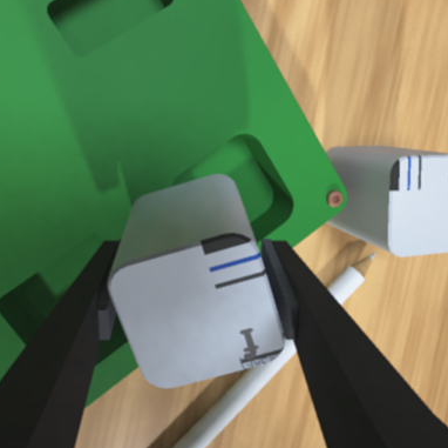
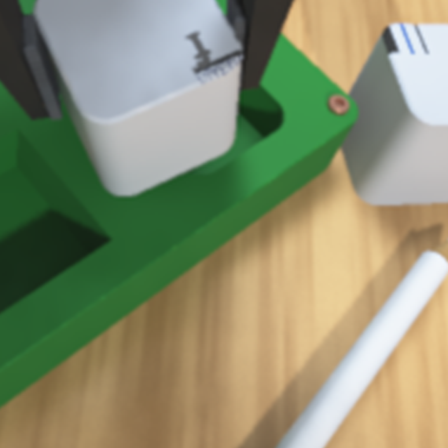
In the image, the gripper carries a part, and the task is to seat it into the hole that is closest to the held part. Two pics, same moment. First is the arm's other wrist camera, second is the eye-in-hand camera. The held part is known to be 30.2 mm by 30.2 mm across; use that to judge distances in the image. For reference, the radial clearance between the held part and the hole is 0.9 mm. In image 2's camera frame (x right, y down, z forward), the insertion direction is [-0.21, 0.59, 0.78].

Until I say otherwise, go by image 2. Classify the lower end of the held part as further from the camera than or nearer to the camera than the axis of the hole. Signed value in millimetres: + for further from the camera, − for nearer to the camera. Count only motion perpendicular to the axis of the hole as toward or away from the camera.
-12.2
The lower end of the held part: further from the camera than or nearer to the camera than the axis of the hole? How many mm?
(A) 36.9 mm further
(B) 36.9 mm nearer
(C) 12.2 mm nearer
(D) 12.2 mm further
C
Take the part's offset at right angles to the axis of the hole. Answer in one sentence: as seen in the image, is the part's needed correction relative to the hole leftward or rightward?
Its needed correction is rightward.
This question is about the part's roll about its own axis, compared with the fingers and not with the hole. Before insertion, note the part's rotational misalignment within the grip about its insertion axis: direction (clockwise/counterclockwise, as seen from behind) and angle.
Counterclockwise, 17°
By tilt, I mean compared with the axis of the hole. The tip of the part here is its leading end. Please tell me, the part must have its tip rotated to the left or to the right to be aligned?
To the left.
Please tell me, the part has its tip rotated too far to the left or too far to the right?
Too far to the right.
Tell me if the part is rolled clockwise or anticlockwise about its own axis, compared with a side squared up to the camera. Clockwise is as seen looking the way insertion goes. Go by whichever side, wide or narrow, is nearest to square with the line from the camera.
anticlockwise
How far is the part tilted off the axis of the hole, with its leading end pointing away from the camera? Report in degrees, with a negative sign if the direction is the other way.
+14
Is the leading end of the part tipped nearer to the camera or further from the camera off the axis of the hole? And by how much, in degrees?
14° further
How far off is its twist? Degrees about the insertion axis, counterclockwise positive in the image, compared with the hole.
-14
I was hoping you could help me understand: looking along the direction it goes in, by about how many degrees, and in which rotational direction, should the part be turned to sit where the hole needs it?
14° counterclockwise
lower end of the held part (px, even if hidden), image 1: (194, 232)
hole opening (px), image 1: (234, 199)
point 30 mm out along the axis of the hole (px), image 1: (280, 226)
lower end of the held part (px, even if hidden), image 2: (148, 116)
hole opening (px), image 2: (200, 102)
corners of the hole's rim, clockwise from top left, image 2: (102, 84), (205, 30), (295, 118), (194, 184)
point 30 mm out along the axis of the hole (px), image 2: (231, 11)
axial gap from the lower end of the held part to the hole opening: 5.0 mm
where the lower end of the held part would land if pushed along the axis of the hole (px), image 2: (145, 130)
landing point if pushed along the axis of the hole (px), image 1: (190, 227)
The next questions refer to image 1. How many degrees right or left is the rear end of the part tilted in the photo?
13° left.
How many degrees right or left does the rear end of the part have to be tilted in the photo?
13° right.
